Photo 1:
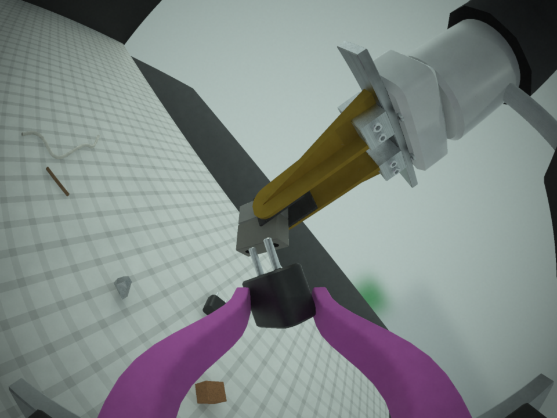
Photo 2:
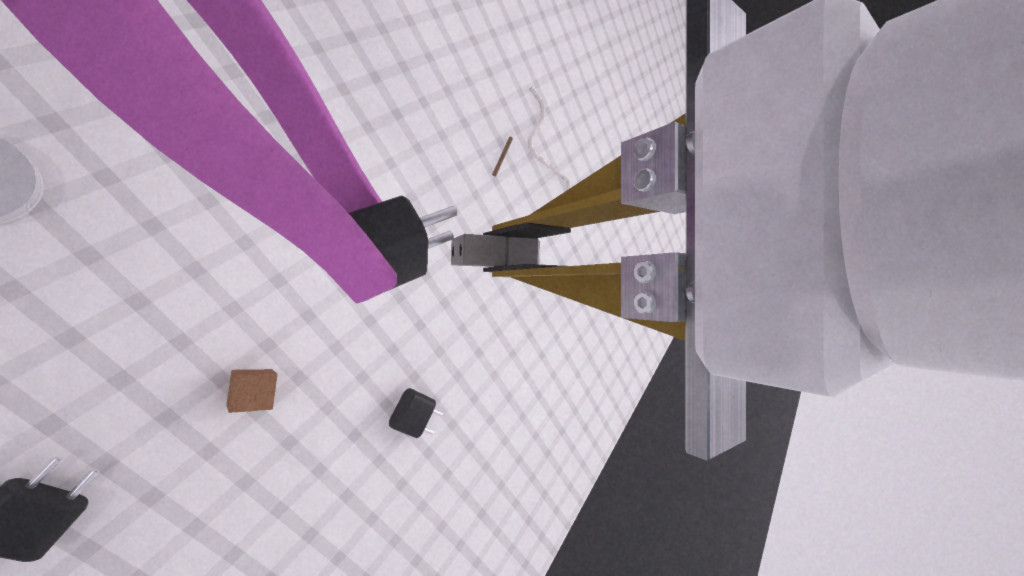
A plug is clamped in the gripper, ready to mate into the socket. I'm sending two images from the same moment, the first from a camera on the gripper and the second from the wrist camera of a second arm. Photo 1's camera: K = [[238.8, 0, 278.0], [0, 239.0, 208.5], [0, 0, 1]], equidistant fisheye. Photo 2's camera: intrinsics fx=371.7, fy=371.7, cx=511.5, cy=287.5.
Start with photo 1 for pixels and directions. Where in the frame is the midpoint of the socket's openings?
[261, 248]

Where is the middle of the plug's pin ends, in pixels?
[258, 243]

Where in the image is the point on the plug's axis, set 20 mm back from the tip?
[270, 277]

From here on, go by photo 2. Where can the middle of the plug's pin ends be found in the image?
[453, 223]

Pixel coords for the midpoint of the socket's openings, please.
[456, 250]

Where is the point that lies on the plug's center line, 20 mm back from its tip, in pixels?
[410, 239]

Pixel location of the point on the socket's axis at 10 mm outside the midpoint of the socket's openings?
[434, 249]

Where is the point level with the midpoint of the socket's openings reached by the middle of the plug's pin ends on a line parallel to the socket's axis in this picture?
[460, 223]

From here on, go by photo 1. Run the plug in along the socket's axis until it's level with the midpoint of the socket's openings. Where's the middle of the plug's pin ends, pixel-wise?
[259, 239]

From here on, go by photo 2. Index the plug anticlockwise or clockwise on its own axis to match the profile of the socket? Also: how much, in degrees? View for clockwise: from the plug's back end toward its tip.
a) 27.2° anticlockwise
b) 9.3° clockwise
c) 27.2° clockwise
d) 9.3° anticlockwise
c

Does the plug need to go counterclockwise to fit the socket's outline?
No

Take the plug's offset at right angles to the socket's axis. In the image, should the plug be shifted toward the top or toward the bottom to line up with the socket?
Toward the bottom

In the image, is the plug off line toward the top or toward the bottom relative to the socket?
Toward the top

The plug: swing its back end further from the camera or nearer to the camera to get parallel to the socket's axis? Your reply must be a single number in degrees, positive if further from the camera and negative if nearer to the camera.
9.5

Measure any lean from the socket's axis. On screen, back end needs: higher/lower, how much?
Higher, 23.8°

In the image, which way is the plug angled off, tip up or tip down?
Tip up

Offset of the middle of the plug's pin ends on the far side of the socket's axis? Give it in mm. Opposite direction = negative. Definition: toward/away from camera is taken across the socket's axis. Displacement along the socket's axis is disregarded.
-6.0

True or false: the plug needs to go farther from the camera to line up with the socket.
True

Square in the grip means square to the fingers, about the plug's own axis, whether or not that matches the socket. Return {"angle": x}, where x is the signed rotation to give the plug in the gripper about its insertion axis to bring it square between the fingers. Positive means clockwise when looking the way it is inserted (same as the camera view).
{"angle": -32.5}

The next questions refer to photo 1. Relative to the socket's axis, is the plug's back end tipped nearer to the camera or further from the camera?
Further

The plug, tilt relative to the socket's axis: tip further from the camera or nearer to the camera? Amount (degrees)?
15.8° nearer
